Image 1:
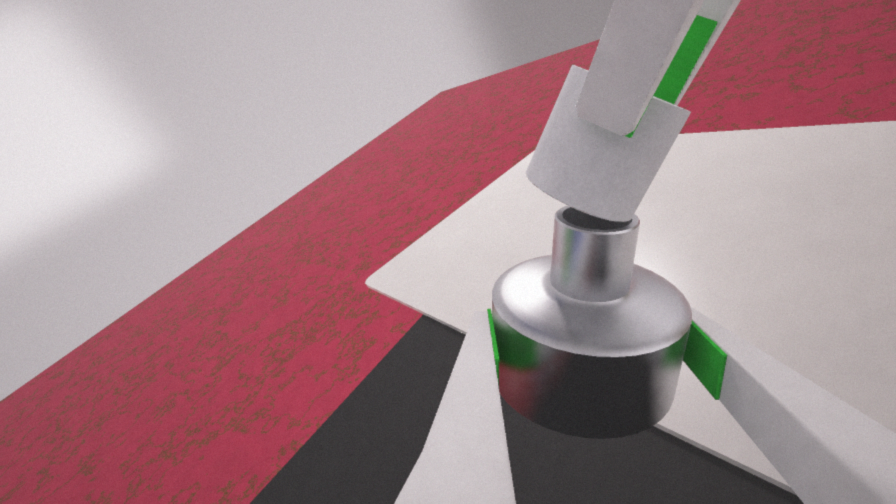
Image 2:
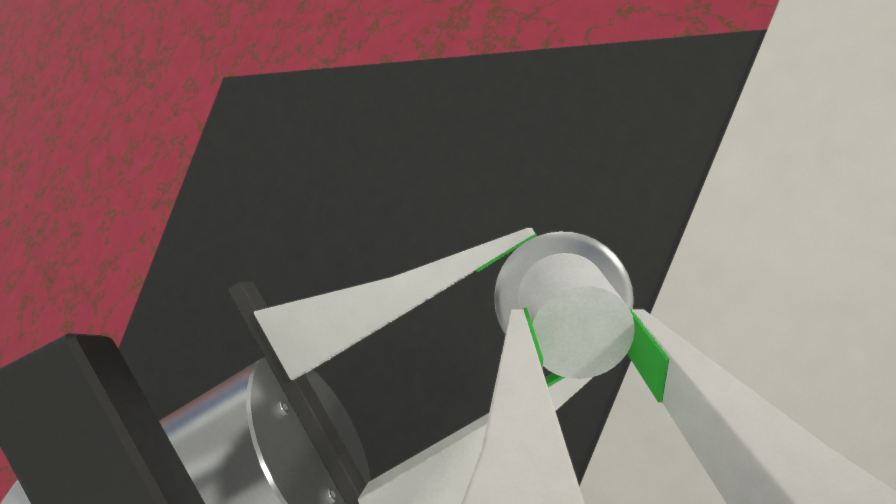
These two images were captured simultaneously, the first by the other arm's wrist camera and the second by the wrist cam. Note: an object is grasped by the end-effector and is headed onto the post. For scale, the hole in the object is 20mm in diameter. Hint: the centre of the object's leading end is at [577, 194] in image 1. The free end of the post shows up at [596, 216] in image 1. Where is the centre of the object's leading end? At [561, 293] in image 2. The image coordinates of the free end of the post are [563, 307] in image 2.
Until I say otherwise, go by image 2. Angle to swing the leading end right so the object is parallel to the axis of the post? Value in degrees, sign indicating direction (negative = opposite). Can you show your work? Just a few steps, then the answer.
Leading end at [561, 293]
20 mm back along its center line: [578, 326]
If it were straight, that would be at [563, 302]
The difference has a component of 15.6 px right
At about 4.16 px/mm, that's 15.6 / 4.16 = 3.8 mm
Its back end leans asin(3.8 / 20) = 11° that way, so its leading end points left
Answer: 11

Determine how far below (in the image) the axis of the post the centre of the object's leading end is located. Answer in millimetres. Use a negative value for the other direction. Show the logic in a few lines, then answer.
Leading end at [561, 293], post at [563, 307]
Gap along the axis ≈ 4.5 mm
Pushed straight on, it lands at [561, 292]
Its miss has a component of 15.4 px up in the image
Scale that way ≈ 3.37 px/mm
Offset = 15.4 / 3.37 = 4.6 mm
Answer: -4.6

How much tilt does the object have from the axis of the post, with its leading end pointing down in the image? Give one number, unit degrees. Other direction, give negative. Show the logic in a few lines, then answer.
Leading end at [561, 293]
20 mm back along its center line: [578, 326]
If it were straight, that would be at [563, 302]
The difference has a component of 24.6 px down in the image
At about 4.03 px/mm, that's 24.6 / 4.03 = 6.1 mm
Its back end leans asin(6.1 / 20) = 18° that way, so its leading end points up in the image
Answer: -18
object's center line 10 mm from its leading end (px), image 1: [598, 152]
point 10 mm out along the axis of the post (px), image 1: [601, 172]
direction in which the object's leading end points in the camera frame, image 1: [-0.33, 0.84, 0.42]
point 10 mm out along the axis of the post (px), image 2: [563, 312]
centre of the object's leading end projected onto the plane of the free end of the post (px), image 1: [575, 213]
